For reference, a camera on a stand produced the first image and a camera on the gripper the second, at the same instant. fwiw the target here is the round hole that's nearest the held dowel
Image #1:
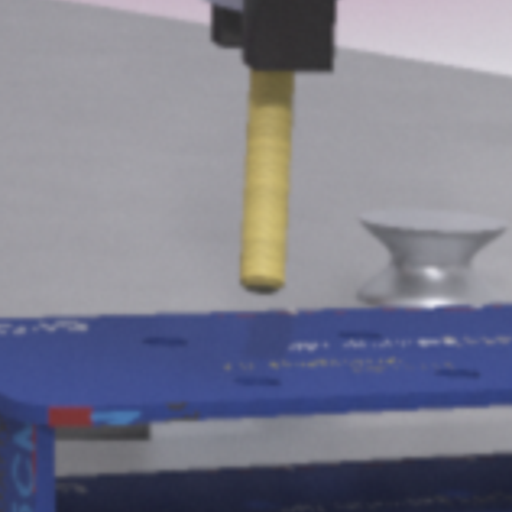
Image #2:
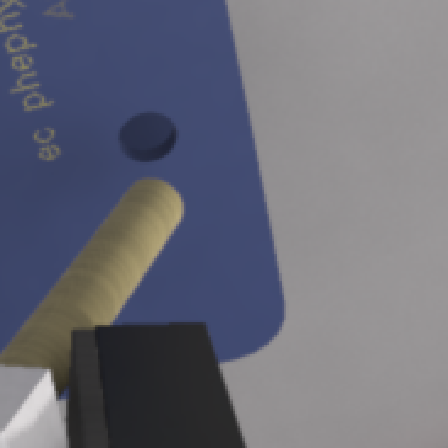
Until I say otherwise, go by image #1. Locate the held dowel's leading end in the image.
(261, 289)
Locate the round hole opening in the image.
(256, 381)
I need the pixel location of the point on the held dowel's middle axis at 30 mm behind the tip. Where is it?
(271, 92)
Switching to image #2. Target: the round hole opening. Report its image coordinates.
(147, 137)
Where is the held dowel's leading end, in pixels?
(156, 201)
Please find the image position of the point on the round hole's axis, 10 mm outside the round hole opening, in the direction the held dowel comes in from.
(158, 186)
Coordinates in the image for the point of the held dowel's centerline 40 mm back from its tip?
(3, 411)
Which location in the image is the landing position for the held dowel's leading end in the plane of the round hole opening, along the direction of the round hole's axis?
(142, 134)
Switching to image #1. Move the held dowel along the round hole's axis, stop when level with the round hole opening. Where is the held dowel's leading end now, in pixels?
(259, 380)
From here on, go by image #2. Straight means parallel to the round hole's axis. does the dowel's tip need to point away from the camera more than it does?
no
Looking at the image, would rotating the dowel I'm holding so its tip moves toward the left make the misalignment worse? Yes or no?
No
